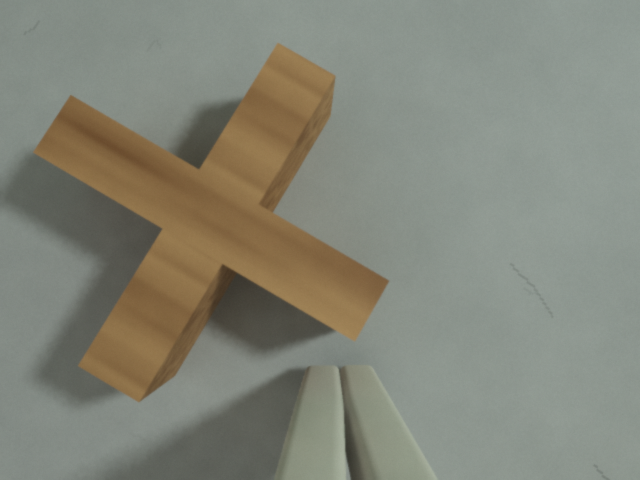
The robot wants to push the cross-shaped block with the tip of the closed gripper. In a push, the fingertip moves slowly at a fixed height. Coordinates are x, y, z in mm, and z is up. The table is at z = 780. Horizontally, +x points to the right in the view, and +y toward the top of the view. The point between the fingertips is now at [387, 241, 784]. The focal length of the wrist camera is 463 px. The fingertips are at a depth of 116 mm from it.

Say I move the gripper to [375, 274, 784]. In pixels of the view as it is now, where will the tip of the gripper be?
[292, 261]

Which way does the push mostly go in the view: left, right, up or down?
up

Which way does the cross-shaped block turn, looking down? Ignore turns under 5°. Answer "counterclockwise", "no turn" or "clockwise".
counterclockwise

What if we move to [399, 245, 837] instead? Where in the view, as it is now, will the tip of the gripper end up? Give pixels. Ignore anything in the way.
[454, 457]

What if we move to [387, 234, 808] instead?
[346, 458]

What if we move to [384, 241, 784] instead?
[330, 391]

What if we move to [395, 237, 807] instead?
[389, 438]
